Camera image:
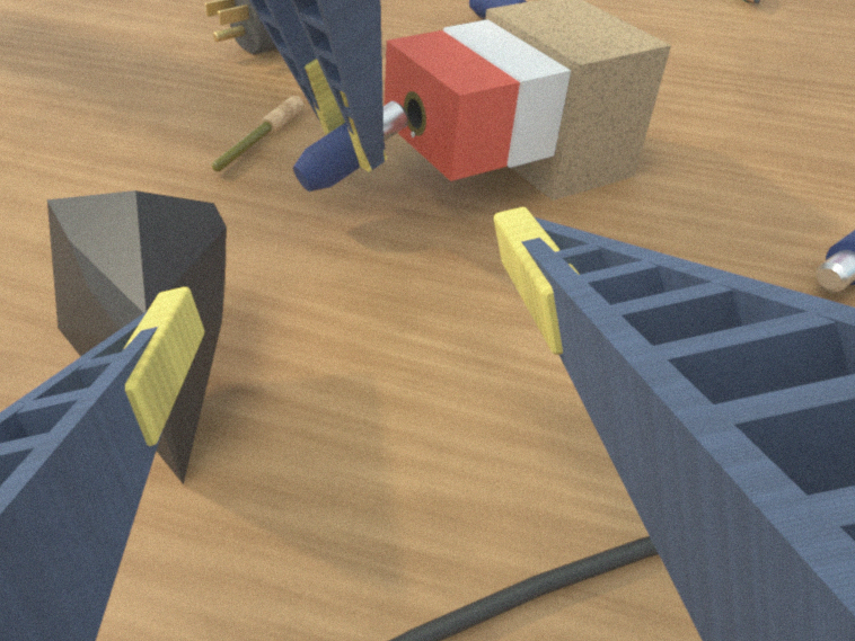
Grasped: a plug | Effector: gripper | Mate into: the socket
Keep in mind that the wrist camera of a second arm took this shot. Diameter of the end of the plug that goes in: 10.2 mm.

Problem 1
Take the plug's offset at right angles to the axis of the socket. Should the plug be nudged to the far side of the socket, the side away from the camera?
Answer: No
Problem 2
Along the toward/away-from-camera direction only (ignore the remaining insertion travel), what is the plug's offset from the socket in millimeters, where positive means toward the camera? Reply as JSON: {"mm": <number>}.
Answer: {"mm": -2.5}
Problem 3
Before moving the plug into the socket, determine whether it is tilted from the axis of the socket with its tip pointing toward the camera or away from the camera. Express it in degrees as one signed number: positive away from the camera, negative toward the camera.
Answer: -3
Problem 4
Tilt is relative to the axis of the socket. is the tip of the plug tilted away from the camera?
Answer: no
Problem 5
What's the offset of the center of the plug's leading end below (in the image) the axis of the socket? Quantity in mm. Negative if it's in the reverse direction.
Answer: -1.5
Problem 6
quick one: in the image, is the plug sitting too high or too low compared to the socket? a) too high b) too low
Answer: a
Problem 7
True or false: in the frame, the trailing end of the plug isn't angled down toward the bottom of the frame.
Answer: False
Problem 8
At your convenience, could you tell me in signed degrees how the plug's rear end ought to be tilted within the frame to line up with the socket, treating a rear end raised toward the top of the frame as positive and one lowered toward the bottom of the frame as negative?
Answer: +19°
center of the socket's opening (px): (414, 113)
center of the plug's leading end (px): (402, 112)
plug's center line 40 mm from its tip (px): (311, 172)
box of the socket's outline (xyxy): [407, 98, 422, 128]
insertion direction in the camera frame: [0.88, -0.29, 0.37]
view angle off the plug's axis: 67°
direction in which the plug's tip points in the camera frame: [0.78, -0.58, 0.23]
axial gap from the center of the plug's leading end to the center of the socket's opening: 3.6 mm
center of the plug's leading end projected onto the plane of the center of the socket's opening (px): (410, 110)
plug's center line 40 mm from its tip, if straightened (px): (298, 134)
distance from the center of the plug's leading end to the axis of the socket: 2.9 mm
